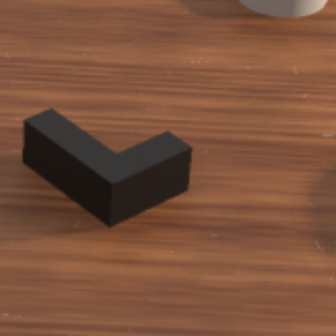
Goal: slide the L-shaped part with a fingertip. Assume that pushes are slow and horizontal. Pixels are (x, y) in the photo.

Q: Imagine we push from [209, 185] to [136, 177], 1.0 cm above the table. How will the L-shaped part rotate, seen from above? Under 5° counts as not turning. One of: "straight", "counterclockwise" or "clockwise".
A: counterclockwise
